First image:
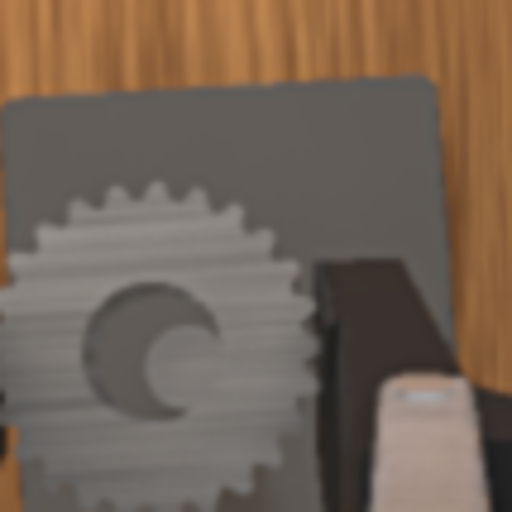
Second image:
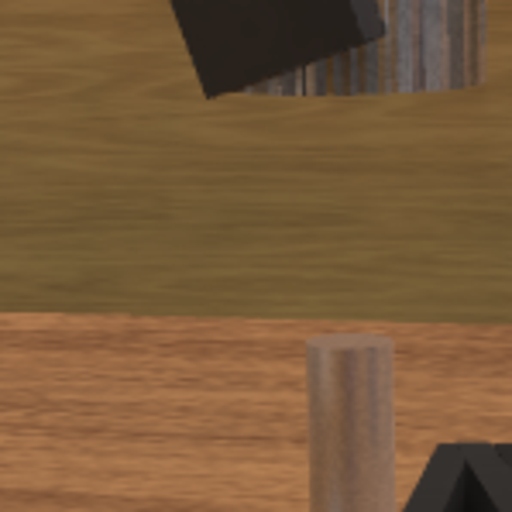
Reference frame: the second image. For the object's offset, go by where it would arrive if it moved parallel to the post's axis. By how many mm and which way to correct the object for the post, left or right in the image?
0.6 mm left
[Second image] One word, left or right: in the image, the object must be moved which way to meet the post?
left
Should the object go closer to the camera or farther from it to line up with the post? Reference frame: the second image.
Closer
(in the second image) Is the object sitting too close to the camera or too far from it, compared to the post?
Too far
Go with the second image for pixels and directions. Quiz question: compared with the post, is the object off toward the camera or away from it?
Away from it
